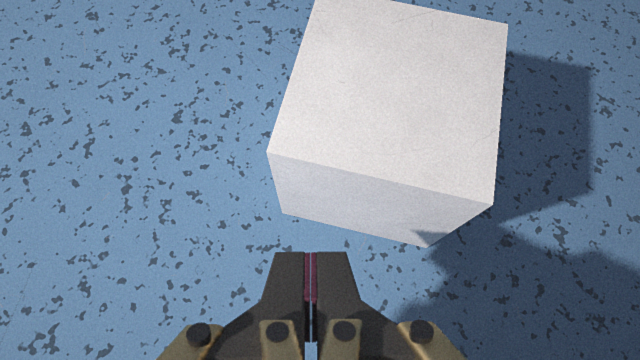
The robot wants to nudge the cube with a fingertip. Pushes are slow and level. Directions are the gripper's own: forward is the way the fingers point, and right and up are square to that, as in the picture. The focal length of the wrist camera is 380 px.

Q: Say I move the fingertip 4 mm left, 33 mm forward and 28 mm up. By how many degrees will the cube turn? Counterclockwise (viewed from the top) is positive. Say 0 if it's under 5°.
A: -19
